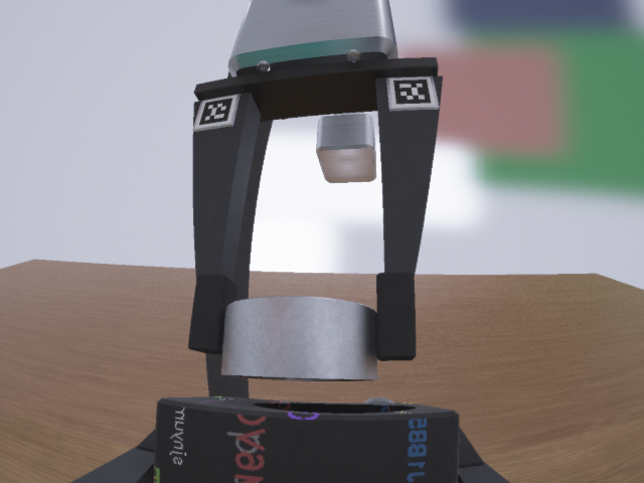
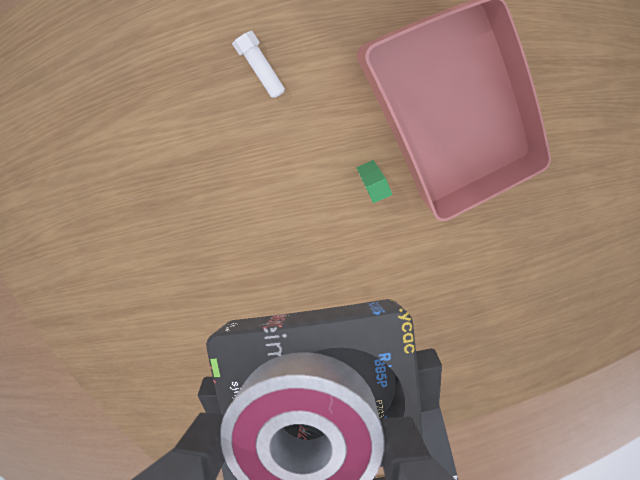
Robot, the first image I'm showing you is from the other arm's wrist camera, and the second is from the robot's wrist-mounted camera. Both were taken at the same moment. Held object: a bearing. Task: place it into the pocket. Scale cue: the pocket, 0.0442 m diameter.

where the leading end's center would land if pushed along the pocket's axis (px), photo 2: [307, 407]
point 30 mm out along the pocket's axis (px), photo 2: [341, 460]
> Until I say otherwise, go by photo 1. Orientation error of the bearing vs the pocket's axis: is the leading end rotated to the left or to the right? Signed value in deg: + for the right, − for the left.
1
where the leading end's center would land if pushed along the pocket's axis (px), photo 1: [298, 405]
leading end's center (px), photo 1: [299, 379]
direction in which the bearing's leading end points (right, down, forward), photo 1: [-0.02, 0.92, -0.39]
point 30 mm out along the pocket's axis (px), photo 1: [336, 302]
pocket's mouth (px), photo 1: [334, 407]
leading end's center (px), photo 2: [306, 417]
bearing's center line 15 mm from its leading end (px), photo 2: [302, 442]
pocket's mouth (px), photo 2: [338, 410]
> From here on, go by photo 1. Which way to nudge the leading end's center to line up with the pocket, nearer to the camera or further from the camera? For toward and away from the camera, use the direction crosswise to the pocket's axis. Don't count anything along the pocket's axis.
nearer
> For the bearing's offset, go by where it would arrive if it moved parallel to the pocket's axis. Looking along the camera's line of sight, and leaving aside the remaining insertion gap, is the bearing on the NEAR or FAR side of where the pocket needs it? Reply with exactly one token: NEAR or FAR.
FAR
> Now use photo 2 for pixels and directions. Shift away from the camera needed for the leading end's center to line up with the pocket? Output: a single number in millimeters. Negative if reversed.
0.6
